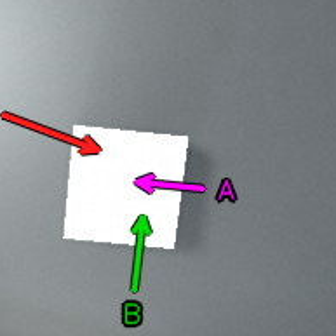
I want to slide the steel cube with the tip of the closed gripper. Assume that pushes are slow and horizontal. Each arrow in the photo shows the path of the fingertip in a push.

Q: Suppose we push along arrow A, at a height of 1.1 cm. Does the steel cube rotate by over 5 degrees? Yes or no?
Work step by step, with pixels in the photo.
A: The push goes from (202, 188) to (137, 182).
In the photo, it goes mostly left.
The center of mass is at (122, 182).
The push's line passes through the center of mass.
Pushing left, through the center of mass, slides it with almost no turn.
Answer: No
